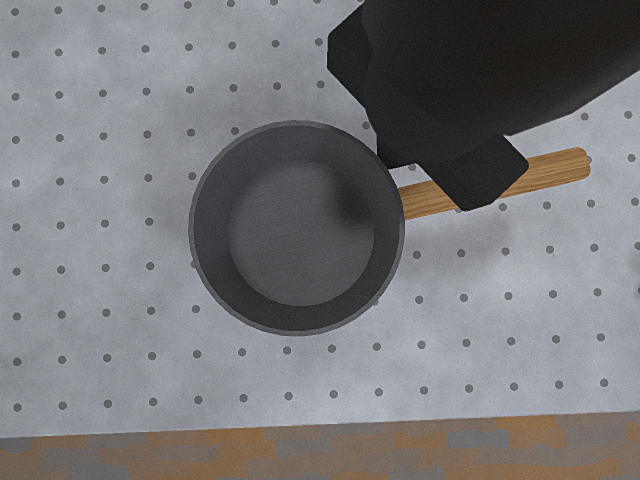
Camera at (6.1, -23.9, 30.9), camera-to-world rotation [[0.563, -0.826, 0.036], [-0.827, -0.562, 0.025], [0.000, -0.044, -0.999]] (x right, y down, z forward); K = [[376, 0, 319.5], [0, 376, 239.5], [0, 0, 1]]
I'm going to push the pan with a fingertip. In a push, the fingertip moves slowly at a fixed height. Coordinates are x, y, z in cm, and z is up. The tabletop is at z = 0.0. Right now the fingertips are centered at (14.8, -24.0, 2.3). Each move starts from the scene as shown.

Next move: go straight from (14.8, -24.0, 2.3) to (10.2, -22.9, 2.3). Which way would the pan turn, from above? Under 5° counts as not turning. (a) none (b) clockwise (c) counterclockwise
a

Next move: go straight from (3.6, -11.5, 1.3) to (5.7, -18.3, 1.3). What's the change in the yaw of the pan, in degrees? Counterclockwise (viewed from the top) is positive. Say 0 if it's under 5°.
0

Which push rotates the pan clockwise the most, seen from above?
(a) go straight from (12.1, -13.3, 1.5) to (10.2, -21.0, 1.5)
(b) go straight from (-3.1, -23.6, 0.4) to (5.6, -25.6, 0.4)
(a)

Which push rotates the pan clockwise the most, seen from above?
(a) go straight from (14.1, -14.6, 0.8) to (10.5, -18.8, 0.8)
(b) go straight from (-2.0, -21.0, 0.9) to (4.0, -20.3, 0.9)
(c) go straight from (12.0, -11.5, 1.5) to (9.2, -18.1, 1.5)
(b)

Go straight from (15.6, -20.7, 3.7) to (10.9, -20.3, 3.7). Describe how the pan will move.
It slides, and turns counterclockwise by about 5° (seen from above).
